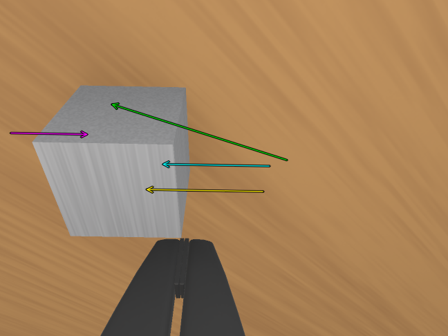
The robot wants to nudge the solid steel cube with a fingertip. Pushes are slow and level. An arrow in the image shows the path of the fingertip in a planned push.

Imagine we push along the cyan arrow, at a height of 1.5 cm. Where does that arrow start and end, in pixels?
From (269, 166) to (163, 164)

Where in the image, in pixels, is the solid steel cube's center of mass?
(129, 159)

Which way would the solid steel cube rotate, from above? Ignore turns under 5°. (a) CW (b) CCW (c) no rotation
c
